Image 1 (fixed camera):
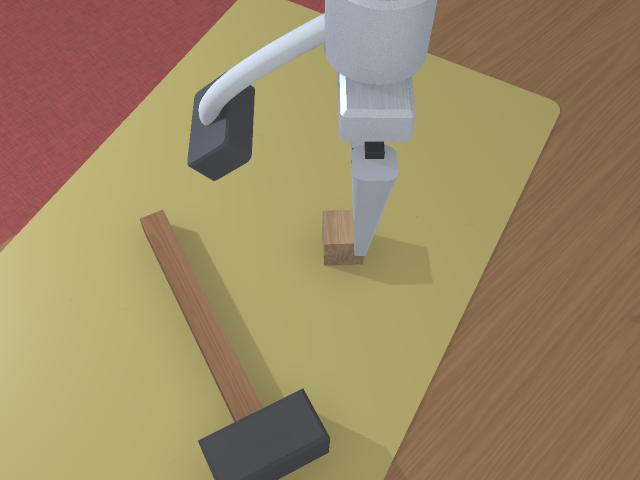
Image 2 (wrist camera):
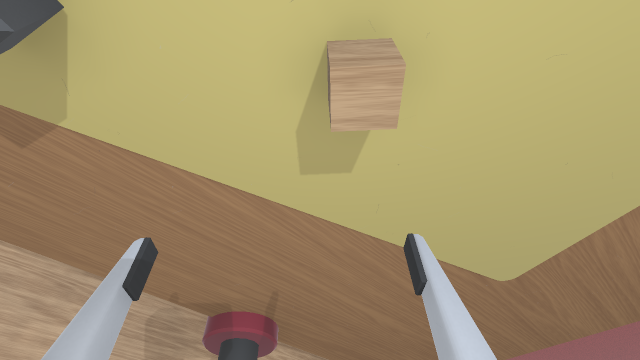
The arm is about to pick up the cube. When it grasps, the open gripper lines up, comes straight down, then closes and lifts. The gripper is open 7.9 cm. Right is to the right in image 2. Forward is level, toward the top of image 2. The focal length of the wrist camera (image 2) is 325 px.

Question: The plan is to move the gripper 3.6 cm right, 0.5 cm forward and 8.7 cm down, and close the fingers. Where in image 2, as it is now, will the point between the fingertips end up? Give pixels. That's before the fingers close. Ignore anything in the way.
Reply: (362, 96)

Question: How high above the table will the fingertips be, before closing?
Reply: 3.0 cm

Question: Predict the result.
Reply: It's held firmly, and lifts cleanly.
